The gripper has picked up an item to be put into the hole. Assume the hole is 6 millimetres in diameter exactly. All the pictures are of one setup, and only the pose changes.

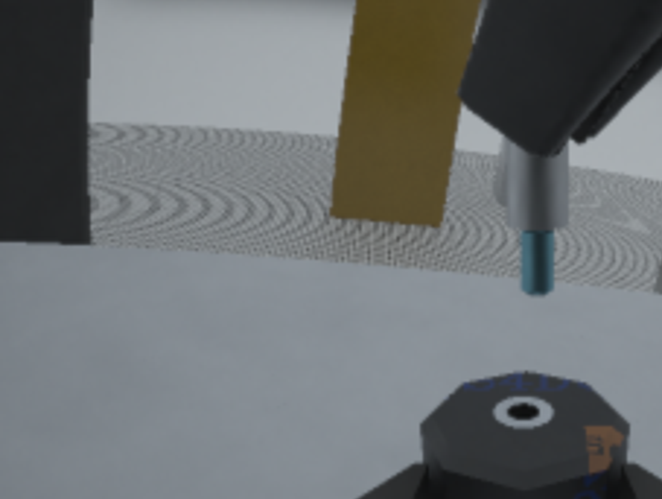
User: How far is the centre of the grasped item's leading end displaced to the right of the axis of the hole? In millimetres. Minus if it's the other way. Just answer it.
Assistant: 2
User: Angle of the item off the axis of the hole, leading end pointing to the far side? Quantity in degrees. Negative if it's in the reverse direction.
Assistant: -7.6

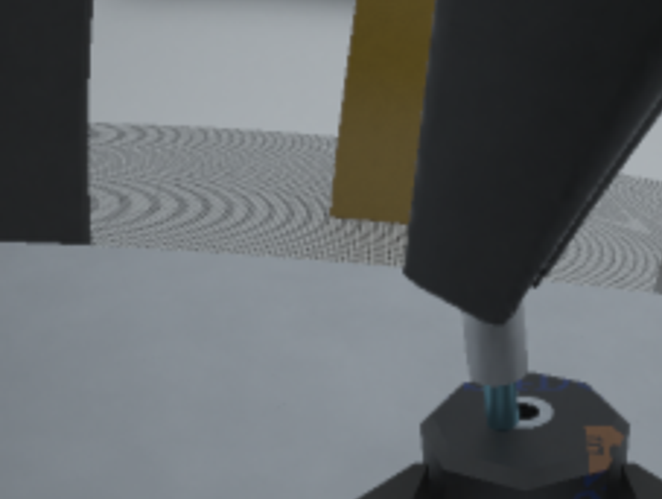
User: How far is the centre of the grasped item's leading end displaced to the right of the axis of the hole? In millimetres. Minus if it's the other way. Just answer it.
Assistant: -3
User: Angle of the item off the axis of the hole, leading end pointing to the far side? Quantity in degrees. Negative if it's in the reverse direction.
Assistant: 2.6

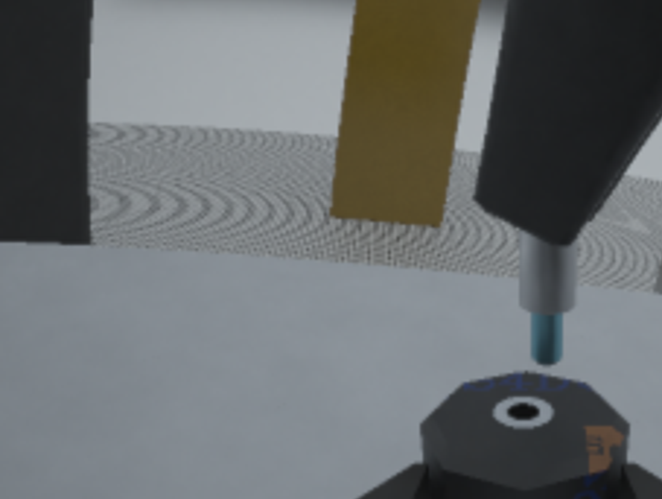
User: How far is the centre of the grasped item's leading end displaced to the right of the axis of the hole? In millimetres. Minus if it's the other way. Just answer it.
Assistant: 4
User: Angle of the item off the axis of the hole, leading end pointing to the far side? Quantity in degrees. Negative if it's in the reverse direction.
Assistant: 0.0
